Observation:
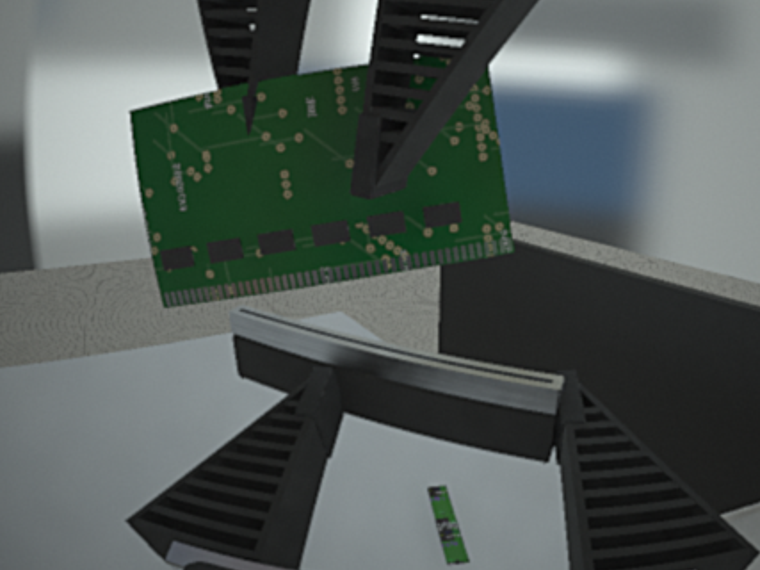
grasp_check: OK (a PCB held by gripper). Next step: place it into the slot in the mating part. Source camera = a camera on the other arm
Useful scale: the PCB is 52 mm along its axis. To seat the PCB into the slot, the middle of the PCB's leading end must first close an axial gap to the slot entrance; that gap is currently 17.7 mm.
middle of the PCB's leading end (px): (331, 283)
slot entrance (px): (372, 345)
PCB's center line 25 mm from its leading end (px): (313, 184)
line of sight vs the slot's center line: 63°
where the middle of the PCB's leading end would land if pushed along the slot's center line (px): (334, 345)
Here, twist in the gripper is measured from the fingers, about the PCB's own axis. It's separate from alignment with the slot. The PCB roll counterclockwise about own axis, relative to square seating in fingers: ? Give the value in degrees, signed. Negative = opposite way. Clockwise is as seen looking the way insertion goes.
+28
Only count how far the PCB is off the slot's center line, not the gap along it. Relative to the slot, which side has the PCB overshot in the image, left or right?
Left
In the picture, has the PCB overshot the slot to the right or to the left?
It has overshot to the left.
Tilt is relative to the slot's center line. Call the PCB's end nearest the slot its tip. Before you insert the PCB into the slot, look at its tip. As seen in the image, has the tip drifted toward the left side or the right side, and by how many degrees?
The right side, 10 degrees
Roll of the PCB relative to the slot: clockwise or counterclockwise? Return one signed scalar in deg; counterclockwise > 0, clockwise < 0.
+28
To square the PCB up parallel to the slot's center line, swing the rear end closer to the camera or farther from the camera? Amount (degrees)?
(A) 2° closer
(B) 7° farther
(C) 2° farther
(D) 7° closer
D
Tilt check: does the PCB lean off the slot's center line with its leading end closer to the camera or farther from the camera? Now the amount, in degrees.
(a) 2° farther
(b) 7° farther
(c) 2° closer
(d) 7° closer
d
